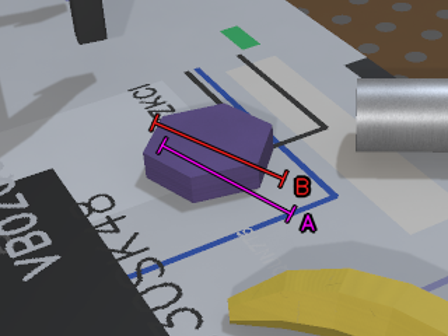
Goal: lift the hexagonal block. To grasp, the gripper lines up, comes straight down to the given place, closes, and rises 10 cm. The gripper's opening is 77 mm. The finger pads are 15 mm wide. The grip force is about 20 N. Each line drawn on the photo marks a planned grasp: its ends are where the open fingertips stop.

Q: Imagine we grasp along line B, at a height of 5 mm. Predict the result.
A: It's held firmly, and lifts cleanly.
